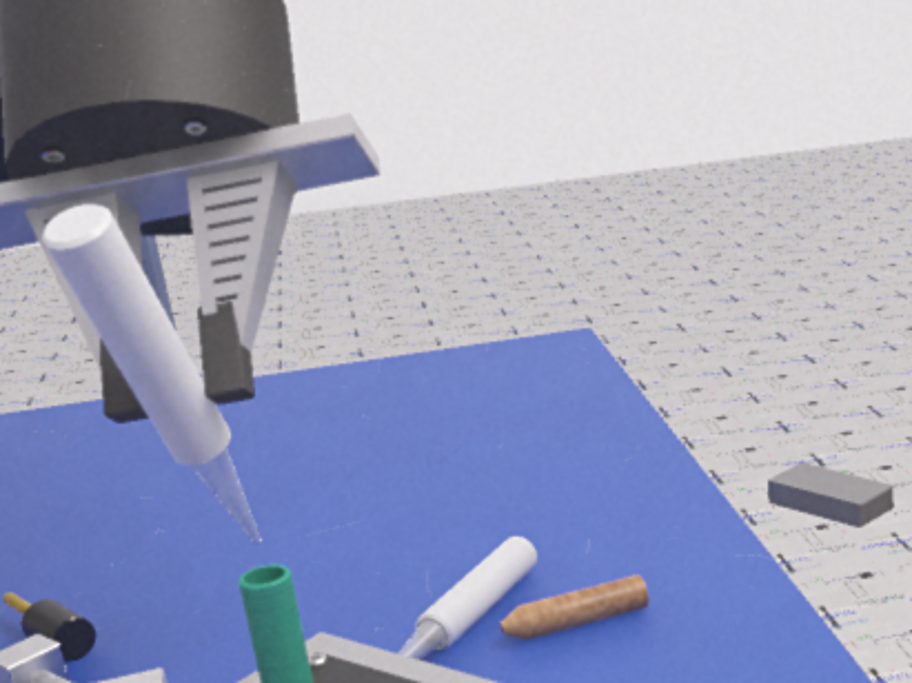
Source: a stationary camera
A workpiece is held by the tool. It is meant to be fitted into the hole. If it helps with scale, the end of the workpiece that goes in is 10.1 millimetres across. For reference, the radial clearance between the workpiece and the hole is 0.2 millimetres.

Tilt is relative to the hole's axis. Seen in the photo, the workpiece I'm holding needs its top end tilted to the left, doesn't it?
No
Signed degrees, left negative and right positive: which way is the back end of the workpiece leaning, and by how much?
-13°
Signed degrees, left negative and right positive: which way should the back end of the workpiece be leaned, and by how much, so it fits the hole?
+13°
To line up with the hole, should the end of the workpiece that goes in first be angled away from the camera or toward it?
toward
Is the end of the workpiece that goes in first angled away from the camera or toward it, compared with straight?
away
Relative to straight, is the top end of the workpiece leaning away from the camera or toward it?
It leans 21 degrees toward the camera.
